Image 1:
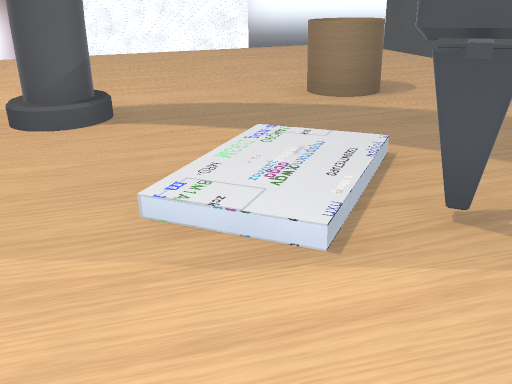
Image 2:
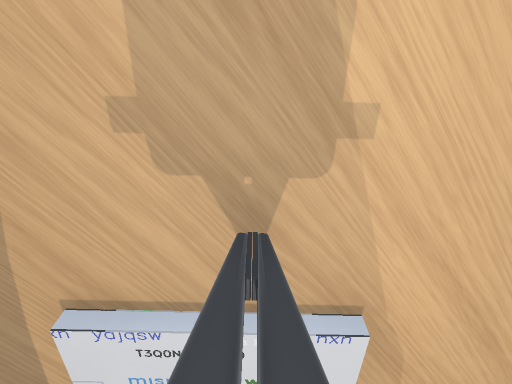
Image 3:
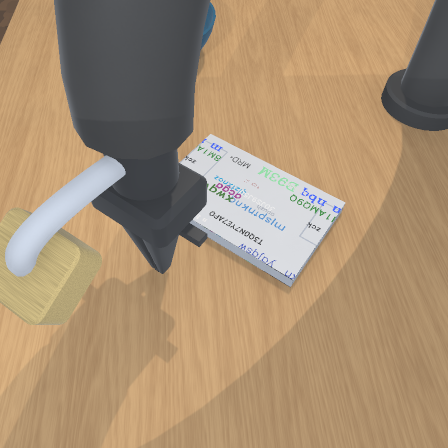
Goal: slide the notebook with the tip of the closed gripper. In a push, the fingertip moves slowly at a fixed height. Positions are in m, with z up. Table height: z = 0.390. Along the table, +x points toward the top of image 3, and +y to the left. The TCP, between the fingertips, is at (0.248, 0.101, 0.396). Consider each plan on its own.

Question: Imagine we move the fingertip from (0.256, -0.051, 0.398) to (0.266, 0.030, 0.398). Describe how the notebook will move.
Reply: It slides, and turns clockwise by about 25° (seen from above).

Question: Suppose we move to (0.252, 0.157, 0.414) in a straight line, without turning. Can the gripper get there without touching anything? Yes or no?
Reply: Yes

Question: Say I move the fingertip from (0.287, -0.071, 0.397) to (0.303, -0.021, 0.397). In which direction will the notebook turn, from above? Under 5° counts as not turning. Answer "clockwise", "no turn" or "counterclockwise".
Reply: no turn

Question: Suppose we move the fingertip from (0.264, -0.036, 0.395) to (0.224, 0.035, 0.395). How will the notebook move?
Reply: It slides, and turns clockwise by about 20° (seen from above).

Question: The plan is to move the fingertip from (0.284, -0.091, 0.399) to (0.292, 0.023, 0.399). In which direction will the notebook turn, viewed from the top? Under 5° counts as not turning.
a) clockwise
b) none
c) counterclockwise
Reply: a

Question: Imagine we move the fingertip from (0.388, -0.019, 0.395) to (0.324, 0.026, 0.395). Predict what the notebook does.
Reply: It slides along with almost no turn.
